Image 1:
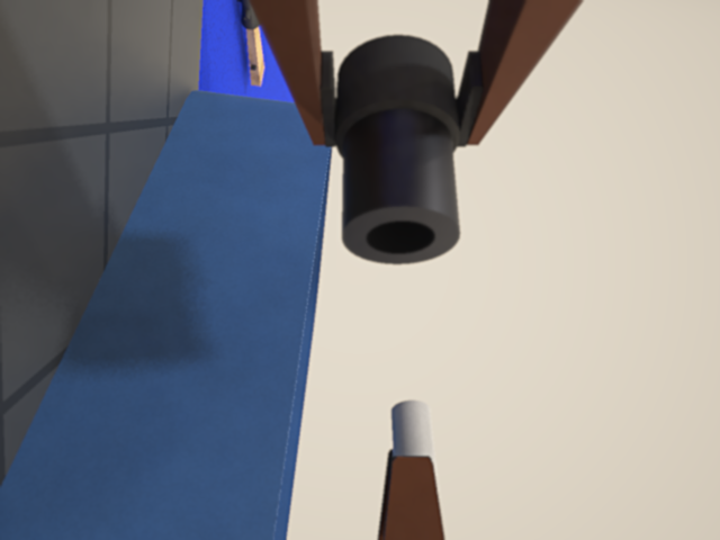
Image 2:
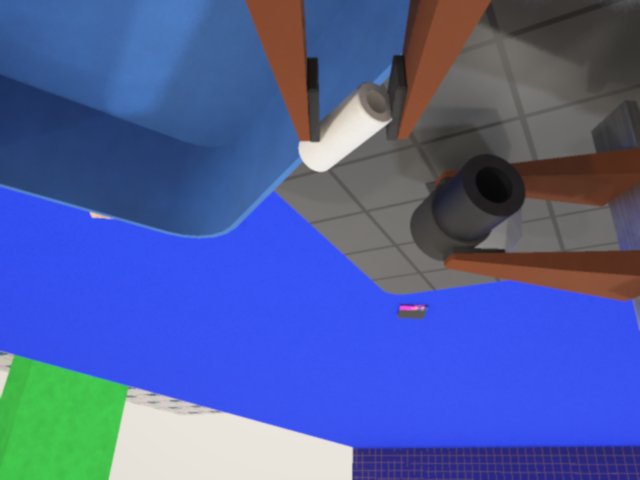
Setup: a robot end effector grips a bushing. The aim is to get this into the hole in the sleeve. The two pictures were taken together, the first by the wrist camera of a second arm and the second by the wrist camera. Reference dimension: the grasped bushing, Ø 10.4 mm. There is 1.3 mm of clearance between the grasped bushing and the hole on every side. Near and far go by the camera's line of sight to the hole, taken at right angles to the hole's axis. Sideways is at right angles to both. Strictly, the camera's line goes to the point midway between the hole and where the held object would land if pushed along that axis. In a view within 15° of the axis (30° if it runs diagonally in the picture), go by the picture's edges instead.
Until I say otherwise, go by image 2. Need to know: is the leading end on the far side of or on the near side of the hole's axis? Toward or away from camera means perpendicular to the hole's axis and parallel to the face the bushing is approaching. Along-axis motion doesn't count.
Near side
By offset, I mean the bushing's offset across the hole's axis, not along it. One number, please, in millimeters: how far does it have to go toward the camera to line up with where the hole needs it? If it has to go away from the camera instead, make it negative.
-43.4 mm
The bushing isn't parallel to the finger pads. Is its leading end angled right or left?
Left
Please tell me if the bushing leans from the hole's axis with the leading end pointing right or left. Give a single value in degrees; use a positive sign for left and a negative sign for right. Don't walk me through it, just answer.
15
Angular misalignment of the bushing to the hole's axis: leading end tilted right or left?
Left
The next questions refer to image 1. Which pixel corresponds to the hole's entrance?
(400, 238)
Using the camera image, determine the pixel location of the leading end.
(410, 410)
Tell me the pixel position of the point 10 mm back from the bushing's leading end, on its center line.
(413, 445)
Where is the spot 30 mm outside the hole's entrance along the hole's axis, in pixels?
(406, 398)
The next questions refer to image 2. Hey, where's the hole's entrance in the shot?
(494, 184)
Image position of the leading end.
(316, 153)
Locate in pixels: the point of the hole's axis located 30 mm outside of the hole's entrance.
(553, 133)
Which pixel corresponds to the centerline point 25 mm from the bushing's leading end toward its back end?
(375, 103)
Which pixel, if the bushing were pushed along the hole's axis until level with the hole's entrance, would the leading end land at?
(302, 183)
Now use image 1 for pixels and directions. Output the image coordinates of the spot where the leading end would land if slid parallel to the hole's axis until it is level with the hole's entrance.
(407, 347)
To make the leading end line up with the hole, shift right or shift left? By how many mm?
Left, 0.7 mm
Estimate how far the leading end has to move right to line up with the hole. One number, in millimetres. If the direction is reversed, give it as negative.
-0.7
